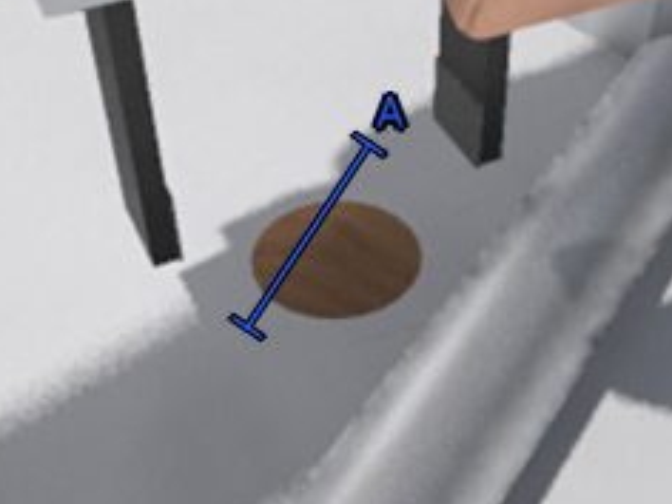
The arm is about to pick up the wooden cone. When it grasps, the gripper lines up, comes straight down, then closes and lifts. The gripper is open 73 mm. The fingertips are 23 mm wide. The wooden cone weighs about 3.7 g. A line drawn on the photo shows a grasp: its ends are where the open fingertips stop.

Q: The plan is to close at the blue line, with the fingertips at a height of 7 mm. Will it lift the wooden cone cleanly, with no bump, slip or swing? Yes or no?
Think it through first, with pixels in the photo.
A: Open fingertips: (247, 327) and (369, 144)
Way in: clear.
The fingers overlap it by 4 mm from their tips.
They meet a corner or a slope.
That's too steep for friction to hold.
Answer: No
